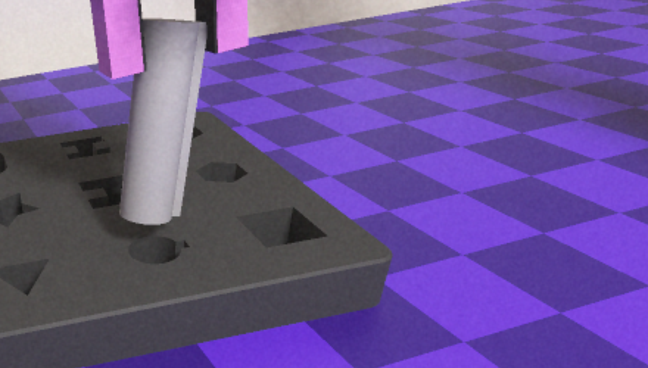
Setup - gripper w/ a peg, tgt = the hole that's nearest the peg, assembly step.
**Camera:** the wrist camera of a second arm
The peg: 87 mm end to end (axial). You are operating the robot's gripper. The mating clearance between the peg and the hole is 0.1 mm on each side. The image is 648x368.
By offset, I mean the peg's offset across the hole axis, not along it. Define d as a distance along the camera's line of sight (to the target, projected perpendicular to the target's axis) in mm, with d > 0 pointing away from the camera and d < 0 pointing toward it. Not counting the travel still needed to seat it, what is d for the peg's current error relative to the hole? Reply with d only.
8
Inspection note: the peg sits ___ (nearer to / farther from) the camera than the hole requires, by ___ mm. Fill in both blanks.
Farther from, 8 mm
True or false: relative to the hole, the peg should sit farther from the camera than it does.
False
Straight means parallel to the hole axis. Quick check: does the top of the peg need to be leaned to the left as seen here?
Yes.
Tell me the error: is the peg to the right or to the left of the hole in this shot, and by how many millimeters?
To the left, 4 millimeters
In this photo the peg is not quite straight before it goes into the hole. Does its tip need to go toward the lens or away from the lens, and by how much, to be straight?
Away from the lens, 9°
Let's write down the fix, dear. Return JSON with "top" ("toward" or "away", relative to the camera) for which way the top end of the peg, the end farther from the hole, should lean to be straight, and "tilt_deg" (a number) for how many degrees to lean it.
{"top": "toward", "tilt_deg": 9}
